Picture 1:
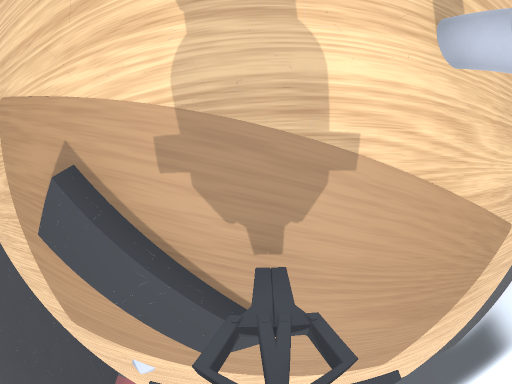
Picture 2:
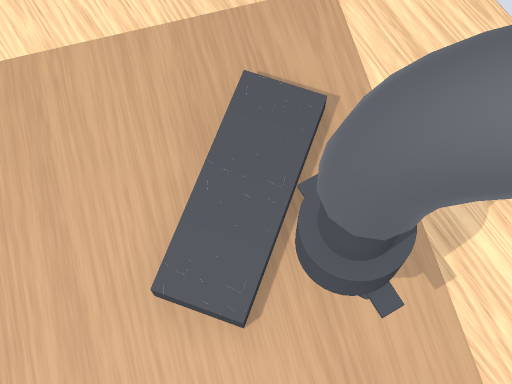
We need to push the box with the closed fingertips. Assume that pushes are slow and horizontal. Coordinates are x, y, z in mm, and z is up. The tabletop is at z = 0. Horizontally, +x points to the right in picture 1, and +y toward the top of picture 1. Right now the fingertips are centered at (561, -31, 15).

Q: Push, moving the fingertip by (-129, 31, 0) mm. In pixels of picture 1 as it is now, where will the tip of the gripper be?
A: (91, 228)

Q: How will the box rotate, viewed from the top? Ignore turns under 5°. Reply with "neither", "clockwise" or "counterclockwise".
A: counterclockwise

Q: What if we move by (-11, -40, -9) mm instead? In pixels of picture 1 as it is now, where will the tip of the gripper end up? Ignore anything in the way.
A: (254, 297)

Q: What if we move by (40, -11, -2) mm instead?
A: (324, 279)

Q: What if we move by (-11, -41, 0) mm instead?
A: (254, 307)
